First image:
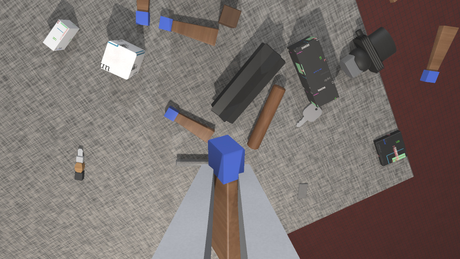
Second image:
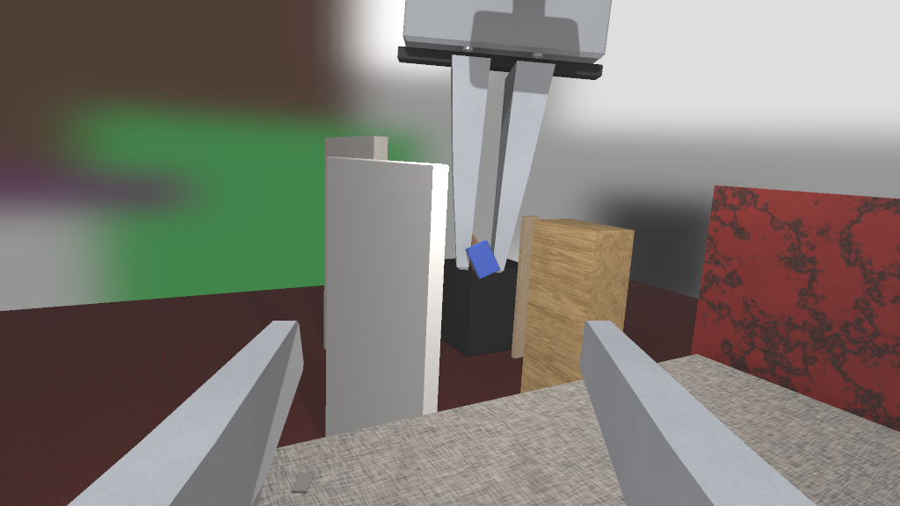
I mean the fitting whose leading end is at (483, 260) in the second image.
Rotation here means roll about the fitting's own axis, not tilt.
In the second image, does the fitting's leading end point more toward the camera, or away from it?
Toward

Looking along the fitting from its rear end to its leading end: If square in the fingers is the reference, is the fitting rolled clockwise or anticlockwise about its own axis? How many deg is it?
29 deg clockwise
